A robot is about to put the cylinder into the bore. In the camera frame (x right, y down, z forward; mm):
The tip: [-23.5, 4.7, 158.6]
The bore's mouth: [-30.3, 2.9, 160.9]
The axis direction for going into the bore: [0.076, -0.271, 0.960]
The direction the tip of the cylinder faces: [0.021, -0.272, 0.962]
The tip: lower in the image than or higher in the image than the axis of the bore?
Lower

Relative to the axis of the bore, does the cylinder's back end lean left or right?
Right

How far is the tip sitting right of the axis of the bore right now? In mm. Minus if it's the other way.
7
